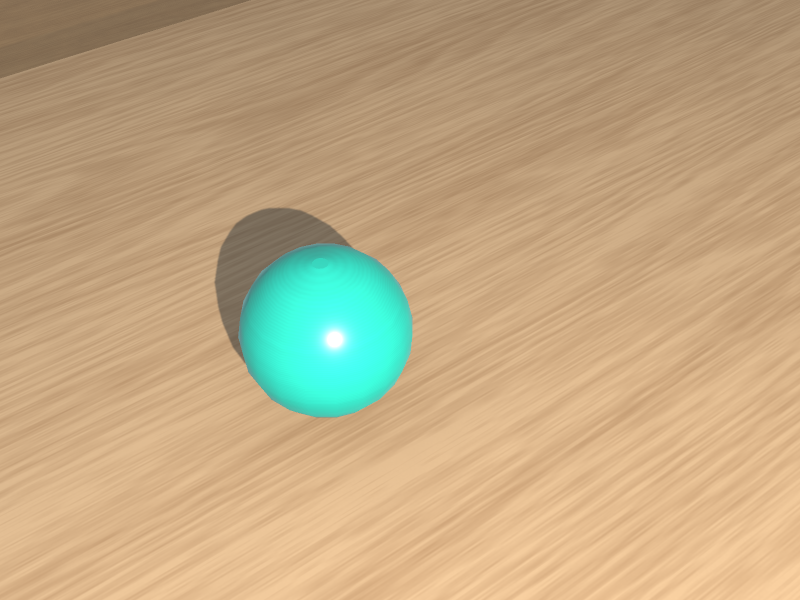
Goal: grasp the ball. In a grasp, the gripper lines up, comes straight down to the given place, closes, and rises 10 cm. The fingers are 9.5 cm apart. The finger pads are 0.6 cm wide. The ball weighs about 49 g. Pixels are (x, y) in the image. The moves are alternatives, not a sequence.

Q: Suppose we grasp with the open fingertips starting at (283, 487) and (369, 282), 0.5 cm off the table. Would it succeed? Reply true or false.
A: true

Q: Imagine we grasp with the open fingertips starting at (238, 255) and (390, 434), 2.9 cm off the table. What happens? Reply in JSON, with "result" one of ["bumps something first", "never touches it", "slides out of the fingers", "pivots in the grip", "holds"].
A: {"result": "holds"}

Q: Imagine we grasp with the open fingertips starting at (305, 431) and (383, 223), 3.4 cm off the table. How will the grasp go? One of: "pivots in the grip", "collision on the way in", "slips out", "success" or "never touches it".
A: success
